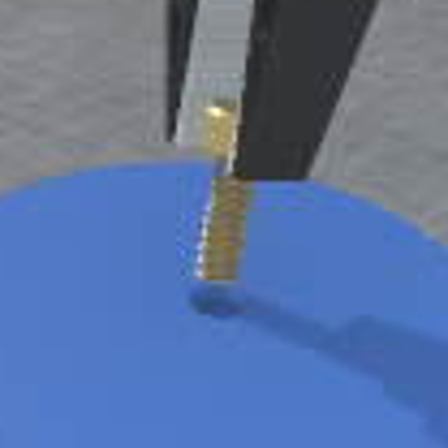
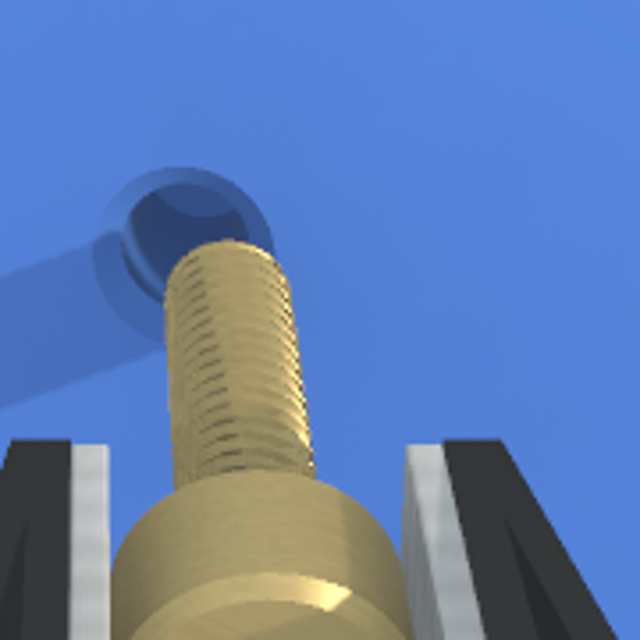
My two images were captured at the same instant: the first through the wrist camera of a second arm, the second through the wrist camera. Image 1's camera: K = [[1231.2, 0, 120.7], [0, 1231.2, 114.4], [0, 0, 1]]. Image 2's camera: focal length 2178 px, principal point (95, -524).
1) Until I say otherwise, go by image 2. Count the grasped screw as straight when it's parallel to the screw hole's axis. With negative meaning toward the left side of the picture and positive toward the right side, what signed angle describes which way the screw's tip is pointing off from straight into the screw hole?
-9°
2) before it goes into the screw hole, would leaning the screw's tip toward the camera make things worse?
yes
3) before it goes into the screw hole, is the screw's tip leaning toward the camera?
yes
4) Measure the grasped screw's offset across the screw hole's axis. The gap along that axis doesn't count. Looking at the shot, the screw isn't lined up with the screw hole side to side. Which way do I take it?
Left
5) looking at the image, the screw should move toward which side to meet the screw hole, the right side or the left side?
the left side
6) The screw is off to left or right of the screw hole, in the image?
Right
